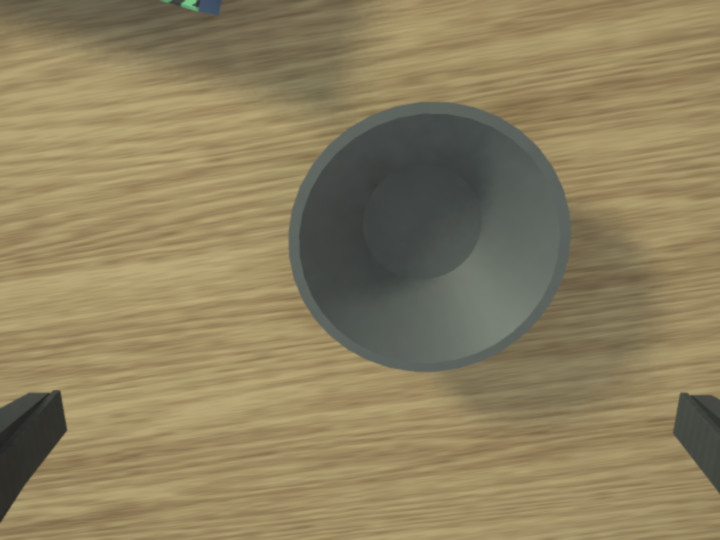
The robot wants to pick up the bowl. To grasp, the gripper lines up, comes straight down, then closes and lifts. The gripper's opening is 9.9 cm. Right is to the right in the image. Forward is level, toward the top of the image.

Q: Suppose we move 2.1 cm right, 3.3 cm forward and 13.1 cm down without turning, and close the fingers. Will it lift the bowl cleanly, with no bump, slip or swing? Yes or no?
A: No
